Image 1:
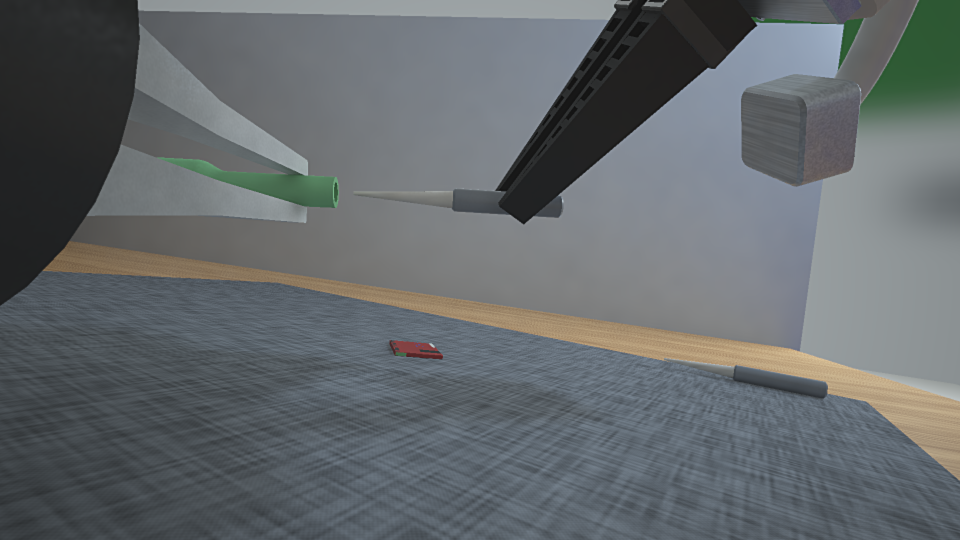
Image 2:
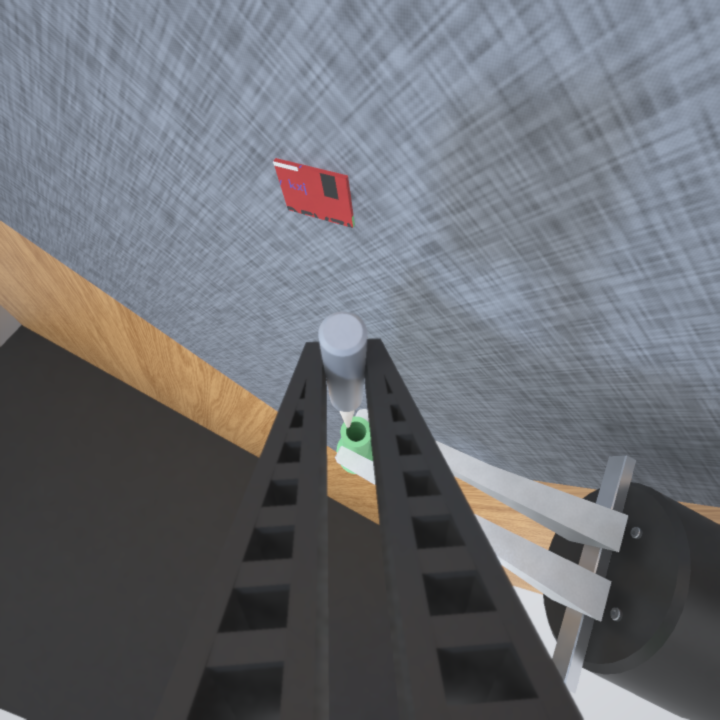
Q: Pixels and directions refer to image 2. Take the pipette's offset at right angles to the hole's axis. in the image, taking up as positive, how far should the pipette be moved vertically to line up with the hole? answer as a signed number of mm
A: -1 mm
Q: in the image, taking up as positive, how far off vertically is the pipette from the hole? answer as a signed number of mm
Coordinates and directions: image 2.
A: +1 mm
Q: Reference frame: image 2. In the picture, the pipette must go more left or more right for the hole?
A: More right
